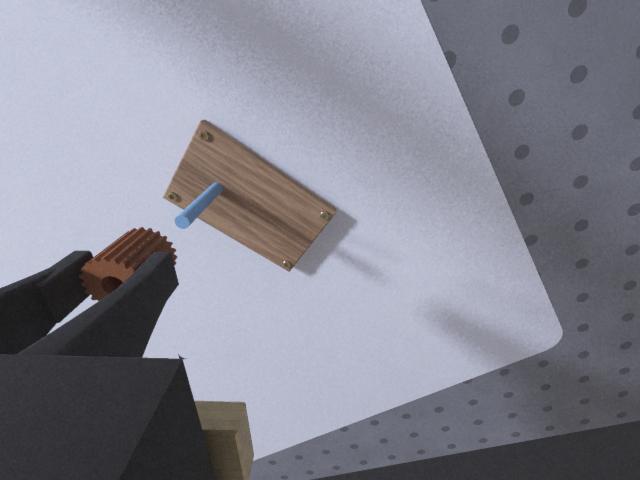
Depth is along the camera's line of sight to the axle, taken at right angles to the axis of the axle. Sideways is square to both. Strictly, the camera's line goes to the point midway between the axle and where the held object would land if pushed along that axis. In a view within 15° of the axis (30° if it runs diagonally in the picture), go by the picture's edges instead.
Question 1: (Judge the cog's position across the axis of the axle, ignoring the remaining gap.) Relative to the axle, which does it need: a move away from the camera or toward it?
toward
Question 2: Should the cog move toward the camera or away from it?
toward
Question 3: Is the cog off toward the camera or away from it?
away
